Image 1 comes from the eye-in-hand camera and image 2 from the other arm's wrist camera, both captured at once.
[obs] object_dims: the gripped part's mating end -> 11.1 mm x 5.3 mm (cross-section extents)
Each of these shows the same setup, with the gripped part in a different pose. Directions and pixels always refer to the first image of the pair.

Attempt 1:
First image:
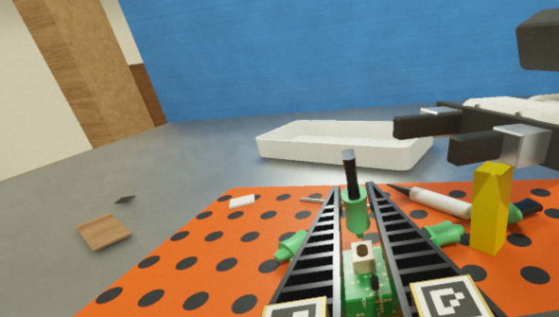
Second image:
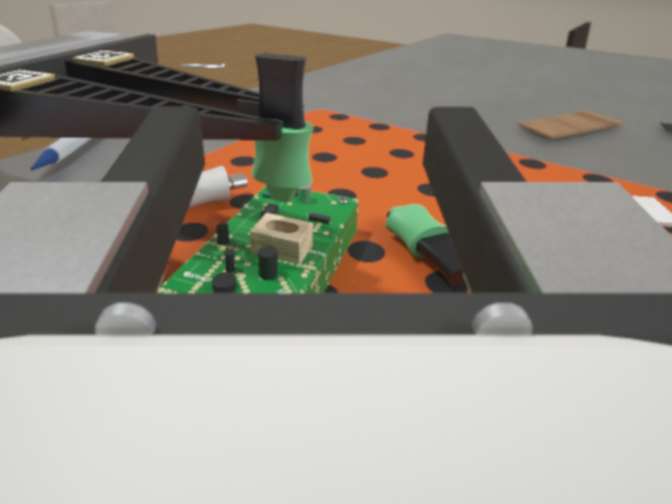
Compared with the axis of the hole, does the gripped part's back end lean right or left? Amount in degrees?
0 degrees

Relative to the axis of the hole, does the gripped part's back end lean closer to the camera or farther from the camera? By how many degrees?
0 degrees

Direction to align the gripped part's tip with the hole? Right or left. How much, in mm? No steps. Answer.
0.0 mm
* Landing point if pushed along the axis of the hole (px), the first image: x=362, y=250

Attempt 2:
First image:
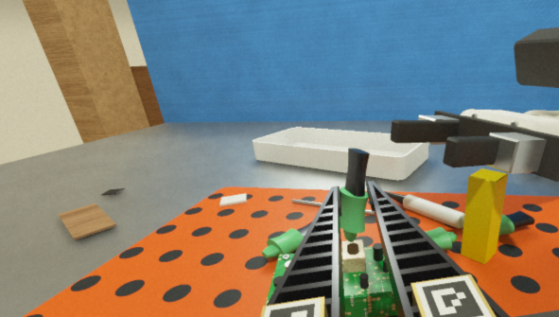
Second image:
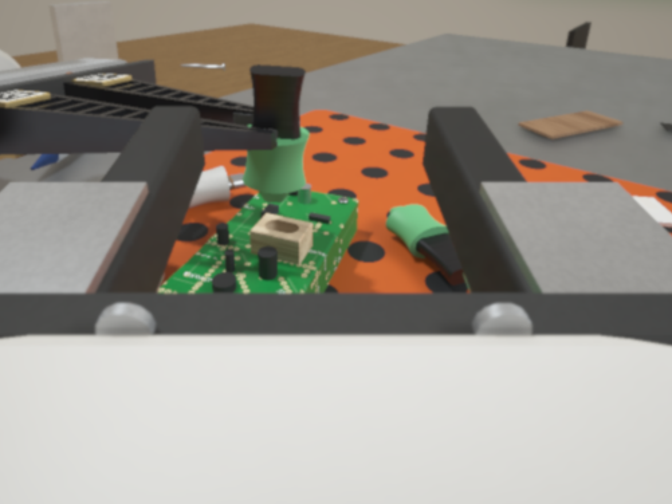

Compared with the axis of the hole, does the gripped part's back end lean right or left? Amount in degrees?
10 degrees right

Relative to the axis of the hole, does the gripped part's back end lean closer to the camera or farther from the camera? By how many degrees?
7 degrees farther

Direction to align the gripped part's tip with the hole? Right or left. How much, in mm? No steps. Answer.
1.7 mm right
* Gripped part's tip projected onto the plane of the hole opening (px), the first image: x=350, y=252

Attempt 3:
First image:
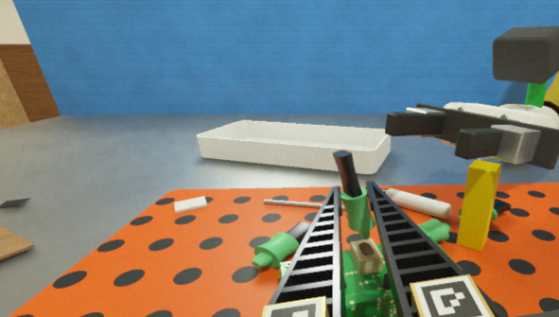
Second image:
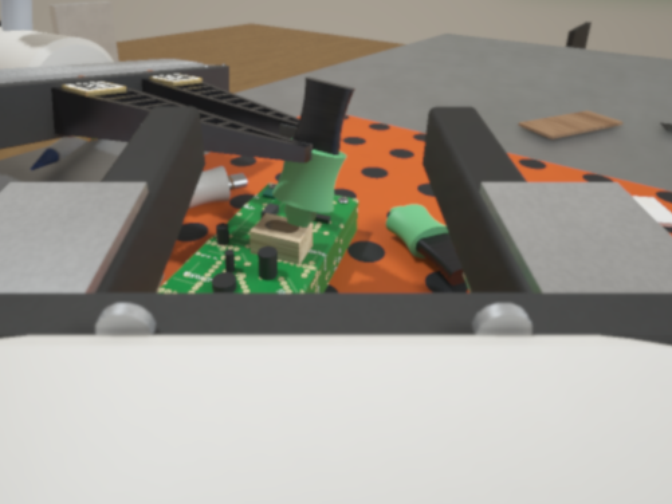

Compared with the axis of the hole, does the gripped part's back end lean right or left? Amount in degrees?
14 degrees left

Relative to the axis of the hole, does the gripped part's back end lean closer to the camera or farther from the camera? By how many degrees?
4 degrees farther

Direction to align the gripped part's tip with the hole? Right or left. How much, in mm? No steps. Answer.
0.6 mm right
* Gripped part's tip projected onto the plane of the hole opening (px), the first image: x=365, y=241

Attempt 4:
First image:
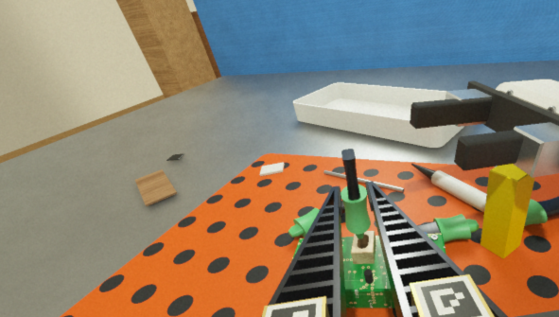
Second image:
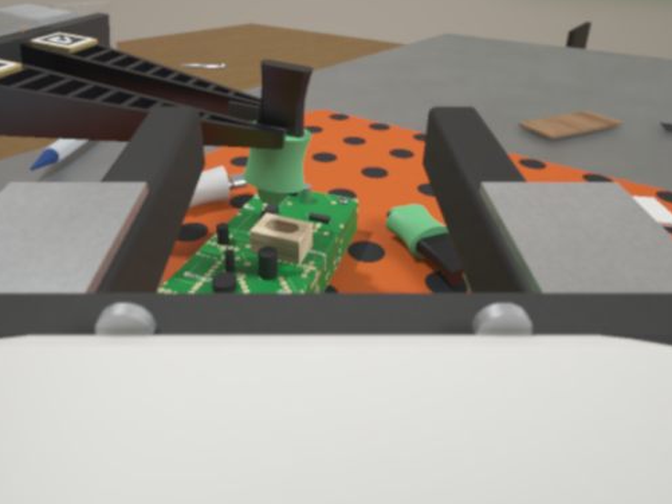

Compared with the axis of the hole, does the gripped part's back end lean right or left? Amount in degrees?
2 degrees right

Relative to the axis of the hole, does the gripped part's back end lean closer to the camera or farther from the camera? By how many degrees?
7 degrees farther

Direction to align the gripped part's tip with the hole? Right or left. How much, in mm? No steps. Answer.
1.2 mm right
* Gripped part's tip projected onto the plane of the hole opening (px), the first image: x=361, y=246

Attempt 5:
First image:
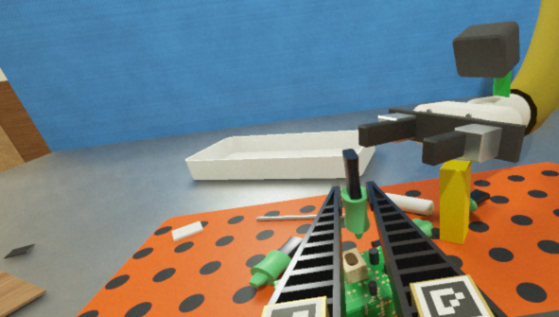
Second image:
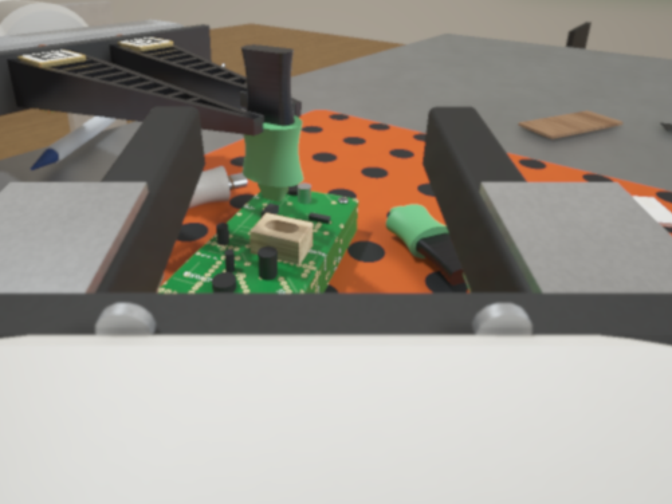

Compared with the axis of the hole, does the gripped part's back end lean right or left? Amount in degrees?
2 degrees right

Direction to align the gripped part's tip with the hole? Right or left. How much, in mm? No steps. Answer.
6.2 mm left
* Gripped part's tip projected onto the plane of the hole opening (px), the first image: x=361, y=255
